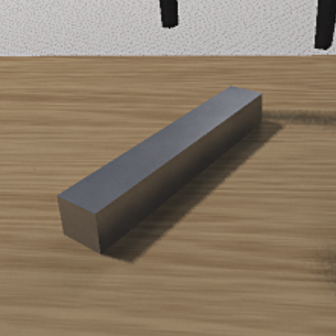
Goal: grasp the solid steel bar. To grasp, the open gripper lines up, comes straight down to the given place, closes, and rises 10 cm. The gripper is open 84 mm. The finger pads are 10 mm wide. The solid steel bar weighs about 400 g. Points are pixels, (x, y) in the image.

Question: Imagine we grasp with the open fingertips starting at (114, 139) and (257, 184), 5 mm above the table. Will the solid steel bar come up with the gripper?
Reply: Yes.
